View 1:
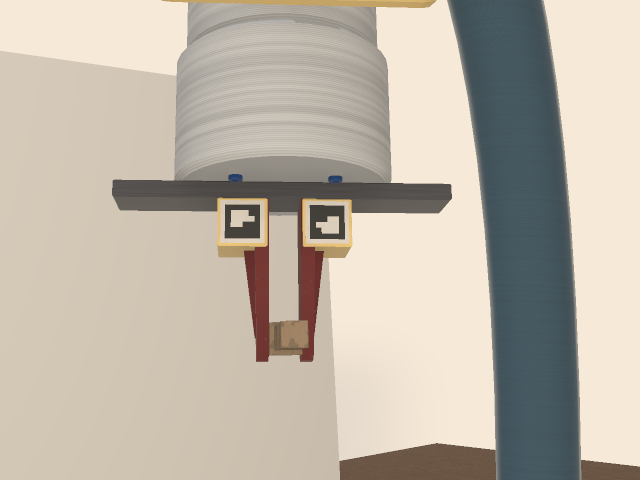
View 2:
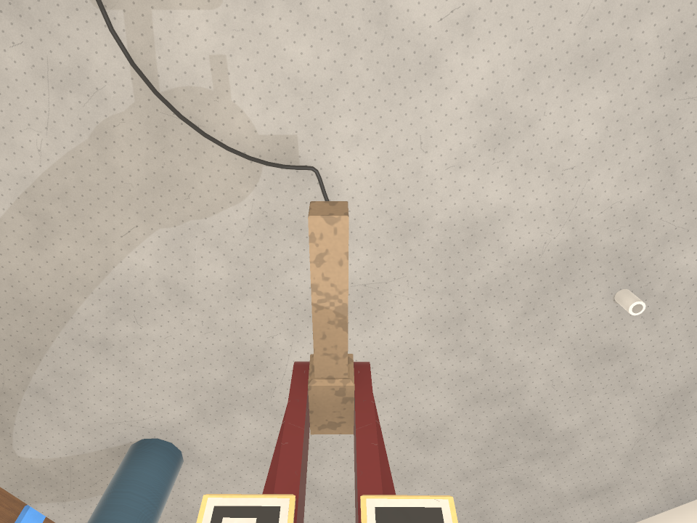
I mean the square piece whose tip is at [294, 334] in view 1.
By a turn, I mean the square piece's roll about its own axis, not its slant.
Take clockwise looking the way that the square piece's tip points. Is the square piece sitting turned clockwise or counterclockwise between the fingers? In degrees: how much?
Clockwise, 0.6°
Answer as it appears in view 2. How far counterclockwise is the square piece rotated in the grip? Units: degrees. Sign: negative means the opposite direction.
0.6
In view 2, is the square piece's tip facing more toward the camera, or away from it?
Toward
